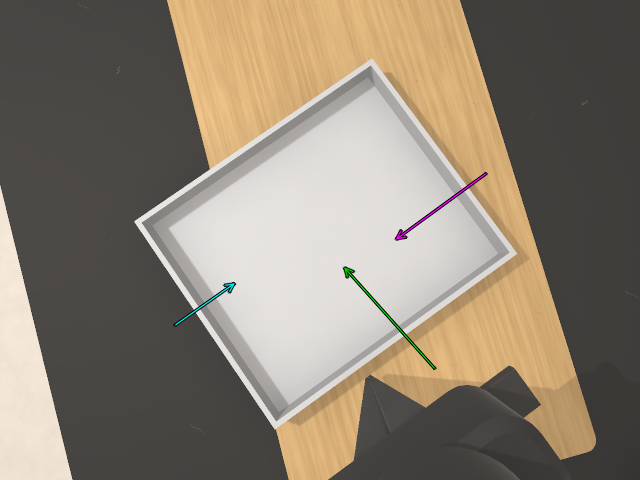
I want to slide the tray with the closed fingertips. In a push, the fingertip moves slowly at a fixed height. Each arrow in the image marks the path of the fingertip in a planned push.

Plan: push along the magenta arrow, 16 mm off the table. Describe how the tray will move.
It slides, and turns clockwise by about 5° (seen from above).
